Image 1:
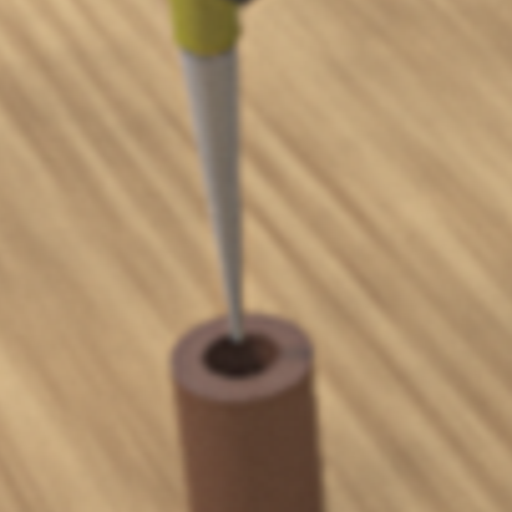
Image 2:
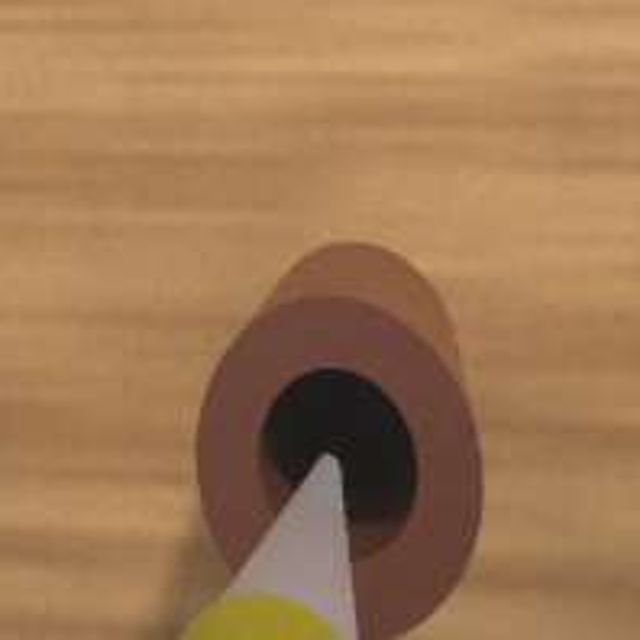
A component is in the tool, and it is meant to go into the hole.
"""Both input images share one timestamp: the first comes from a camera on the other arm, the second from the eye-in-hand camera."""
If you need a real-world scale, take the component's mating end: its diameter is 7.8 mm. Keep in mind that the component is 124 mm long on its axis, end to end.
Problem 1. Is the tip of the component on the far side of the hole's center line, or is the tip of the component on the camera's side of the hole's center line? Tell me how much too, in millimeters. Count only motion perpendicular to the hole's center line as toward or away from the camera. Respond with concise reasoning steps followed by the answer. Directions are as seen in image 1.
Leading end at (238, 337), hole at (241, 355)
Gap along the axis ≈ 3.4 mm
Pushed straight in, it lands at (240, 357)
Its miss has a component of 2.1 px towards the camera
Scale that way ≈ 4.38 px/mm
Offset = 2.1 / 4.38 = 0.5 mm
Final answer: Camera's side, 0.5 mm
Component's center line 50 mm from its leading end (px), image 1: (205, 14)
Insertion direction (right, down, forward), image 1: [0.05, 0.83, 0.55]
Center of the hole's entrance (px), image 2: (337, 462)
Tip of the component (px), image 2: (328, 468)
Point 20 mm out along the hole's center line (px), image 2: (322, 537)
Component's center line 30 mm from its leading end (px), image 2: (296, 602)
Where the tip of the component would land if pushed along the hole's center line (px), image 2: (330, 458)
